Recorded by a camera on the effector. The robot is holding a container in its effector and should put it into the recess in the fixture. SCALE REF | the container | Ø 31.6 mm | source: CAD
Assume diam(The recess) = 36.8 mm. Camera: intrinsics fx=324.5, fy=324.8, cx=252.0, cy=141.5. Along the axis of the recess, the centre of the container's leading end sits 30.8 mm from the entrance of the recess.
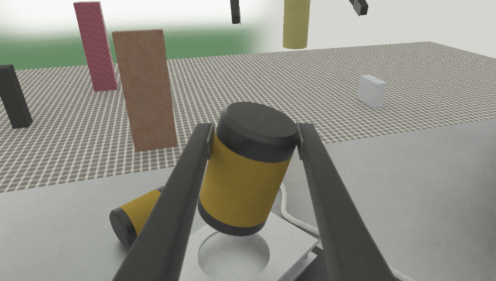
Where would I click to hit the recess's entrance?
[233, 252]
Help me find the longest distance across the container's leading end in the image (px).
61 px
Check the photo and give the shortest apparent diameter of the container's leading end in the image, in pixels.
41 px
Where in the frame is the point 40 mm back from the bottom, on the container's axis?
[256, 136]
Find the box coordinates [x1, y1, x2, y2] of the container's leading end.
[201, 192, 260, 236]
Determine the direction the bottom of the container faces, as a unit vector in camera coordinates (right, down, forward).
[-0.27, 0.84, 0.46]
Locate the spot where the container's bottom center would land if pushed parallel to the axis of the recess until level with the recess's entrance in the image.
[233, 261]
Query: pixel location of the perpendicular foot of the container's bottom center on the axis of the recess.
[232, 204]
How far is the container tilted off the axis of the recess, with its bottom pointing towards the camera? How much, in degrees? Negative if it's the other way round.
-1.7
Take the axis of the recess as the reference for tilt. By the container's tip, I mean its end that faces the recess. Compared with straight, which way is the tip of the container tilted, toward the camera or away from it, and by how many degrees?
Away from the camera, 1.7°
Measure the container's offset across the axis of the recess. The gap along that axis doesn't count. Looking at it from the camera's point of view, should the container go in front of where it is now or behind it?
behind
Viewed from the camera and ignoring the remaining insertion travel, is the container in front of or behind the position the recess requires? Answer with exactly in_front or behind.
in_front
